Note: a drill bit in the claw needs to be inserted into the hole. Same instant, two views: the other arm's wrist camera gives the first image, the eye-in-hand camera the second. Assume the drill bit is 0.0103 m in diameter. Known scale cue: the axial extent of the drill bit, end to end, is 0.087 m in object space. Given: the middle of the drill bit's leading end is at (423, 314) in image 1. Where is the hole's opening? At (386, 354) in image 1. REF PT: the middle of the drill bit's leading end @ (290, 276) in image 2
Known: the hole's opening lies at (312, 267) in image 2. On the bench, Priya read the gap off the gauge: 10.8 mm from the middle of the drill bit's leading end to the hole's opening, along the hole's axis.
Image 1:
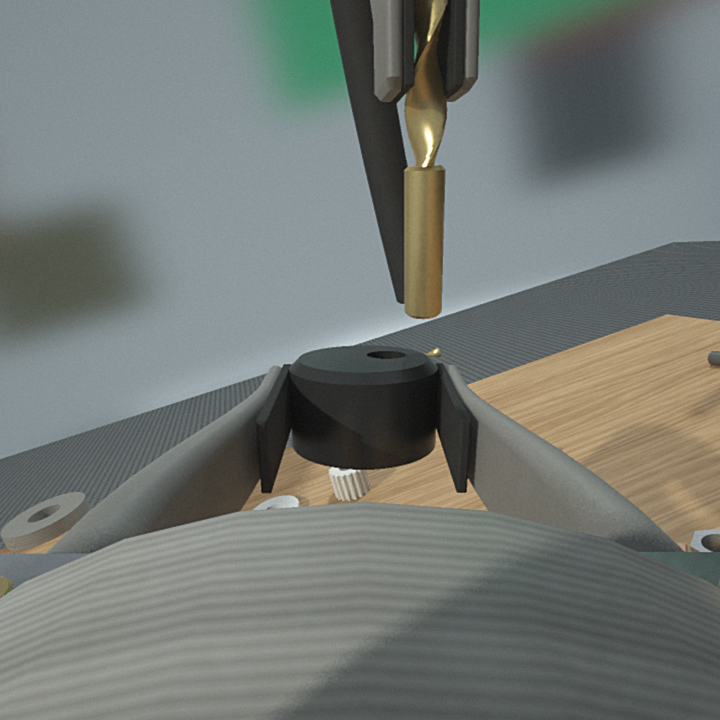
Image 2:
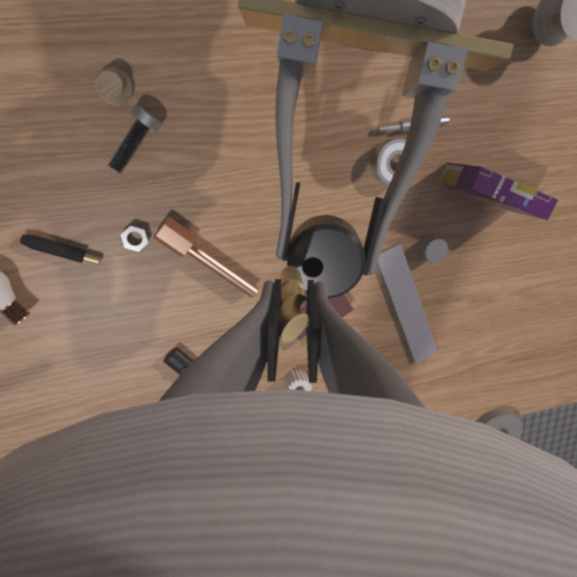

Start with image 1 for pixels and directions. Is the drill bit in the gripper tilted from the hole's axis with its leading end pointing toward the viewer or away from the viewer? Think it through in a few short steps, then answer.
If it were straight, the drill bit would be seen about 83° from end-on
It's seen about 72° from end-on
Its tail end leans 83 - 72 = 11° toward the viewer, so its leading end points away from the viewer
Answer: away
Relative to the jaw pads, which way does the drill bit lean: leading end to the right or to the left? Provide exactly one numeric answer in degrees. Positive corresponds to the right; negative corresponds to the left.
1
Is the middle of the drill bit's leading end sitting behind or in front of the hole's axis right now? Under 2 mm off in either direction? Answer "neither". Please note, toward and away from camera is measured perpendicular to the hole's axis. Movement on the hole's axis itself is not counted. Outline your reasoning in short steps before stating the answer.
Image 1: leading end at (423, 314), hole at (386, 354)
Image 2: leading end at (290, 276), hole at (312, 267)
Let g be the gap along the axis, d the offset away from image 1's camera, and s the offset to the right in image 1
s ≈ 10.1 mm
In image 1 it looks 11.3 mm out along the axis: 0.98 g + 0.2 d - 0.01 s = 11.3
In image 2 it looks 4.1 mm out along the axis: 0.32 g + 0.91 d - 0.26 s = 4.1
Solving: g = 10.9 mm, d = 3.6 mm
Answer: behind
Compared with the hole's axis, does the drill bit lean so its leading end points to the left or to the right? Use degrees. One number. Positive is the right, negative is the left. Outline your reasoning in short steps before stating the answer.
Leading end at (423, 314)
50 mm back along its center line: (425, 117)
If it were straight, that would be at (426, 122)
The difference has a component of 2.7 px to the left
At about 4.02 px/mm, that's 2.7 / 4.02 = 0.7 mm
Its tail end leans asin(0.7 / 50) = 1° that way, so its leading end points to the right
Answer: 1
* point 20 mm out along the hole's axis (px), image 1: (386, 282)
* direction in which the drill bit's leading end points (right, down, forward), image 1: [0.03, 0.92, 0.39]
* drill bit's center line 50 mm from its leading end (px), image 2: (292, 298)
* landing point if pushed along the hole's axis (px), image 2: (291, 269)
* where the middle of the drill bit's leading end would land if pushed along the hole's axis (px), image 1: (422, 352)
